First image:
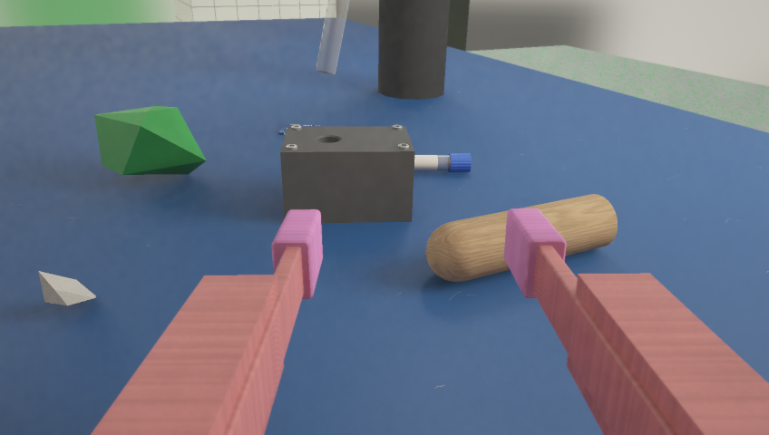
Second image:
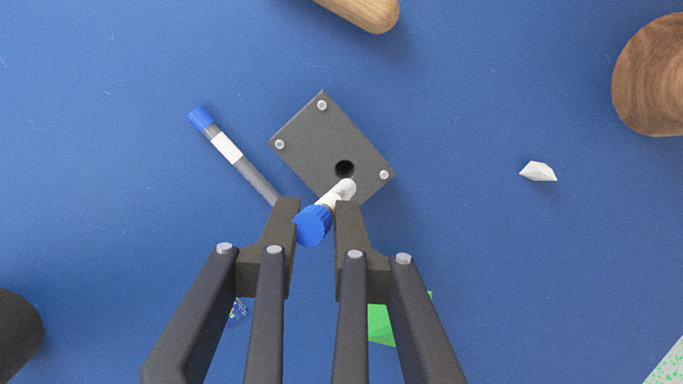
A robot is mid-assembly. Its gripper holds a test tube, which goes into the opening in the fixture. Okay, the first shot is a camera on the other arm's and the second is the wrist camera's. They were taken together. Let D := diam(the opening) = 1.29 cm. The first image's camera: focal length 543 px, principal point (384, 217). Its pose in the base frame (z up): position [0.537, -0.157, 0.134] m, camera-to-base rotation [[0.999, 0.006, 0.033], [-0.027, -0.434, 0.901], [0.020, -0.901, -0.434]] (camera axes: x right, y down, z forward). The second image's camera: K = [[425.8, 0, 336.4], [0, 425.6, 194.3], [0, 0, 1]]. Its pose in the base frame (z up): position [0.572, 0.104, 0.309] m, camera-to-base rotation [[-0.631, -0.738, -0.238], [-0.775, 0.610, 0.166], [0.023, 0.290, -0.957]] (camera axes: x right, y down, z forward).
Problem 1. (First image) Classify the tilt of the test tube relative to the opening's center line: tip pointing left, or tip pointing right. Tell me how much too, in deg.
12° left
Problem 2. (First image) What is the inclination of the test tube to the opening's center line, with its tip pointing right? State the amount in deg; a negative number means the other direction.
-12
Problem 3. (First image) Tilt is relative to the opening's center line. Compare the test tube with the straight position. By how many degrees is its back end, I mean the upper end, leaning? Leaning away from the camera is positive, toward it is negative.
+5°
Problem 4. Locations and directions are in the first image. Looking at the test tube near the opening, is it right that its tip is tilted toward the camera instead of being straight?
Yes
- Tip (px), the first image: (325, 72)
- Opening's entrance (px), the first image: (328, 138)
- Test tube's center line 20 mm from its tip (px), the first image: (332, 33)
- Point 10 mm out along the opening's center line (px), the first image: (328, 121)
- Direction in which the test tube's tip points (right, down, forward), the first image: [-0.22, 0.92, 0.32]
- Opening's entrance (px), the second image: (344, 170)
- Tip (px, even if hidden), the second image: (347, 187)
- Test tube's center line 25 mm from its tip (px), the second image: (339, 196)
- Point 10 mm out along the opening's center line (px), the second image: (345, 174)
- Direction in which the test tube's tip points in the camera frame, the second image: [0.19, -0.19, 0.96]
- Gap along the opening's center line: 36.4 mm
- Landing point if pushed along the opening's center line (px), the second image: (344, 172)
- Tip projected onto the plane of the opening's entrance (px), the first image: (327, 138)
